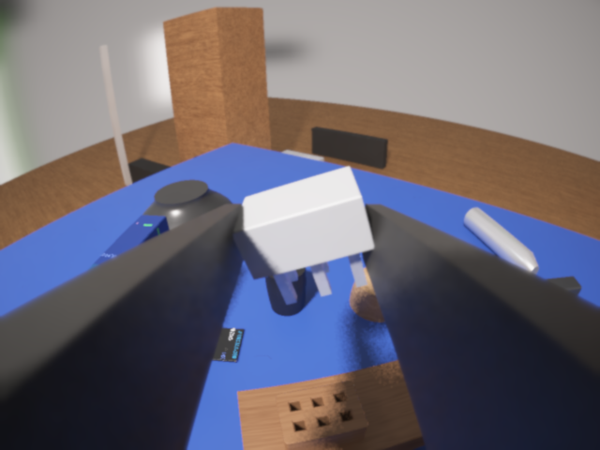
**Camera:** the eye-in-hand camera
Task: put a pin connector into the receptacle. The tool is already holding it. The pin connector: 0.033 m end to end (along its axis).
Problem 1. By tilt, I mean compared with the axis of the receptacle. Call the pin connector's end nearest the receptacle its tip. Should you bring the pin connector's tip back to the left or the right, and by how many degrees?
The left, 16.3°
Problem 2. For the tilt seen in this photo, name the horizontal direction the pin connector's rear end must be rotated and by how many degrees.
Right, 16.3°
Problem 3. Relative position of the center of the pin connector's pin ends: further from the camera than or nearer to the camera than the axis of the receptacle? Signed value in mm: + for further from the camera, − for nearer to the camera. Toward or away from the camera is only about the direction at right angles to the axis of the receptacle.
5.3
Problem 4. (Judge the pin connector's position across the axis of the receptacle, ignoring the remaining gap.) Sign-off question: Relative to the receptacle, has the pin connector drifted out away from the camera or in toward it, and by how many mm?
Out away from the camera, 5.3 mm
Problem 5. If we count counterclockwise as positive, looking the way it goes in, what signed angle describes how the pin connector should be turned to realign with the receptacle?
11.5°
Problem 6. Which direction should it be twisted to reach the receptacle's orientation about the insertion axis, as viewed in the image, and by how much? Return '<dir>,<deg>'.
counterclockwise,11.5
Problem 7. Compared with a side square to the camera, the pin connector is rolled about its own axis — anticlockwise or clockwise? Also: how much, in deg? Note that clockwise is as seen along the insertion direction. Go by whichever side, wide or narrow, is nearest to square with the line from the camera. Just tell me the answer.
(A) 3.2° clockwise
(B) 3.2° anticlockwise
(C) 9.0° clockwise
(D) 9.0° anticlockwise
C
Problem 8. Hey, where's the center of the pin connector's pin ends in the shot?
[325, 280]
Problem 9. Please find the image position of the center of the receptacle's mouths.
[320, 410]
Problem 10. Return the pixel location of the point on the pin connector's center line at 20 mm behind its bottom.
[308, 232]
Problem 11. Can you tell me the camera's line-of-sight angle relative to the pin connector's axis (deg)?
53.3
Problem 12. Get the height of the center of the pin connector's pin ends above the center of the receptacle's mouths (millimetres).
84.3
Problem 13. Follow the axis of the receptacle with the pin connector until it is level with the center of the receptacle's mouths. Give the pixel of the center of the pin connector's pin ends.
[322, 402]
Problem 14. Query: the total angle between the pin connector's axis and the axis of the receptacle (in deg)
16.4
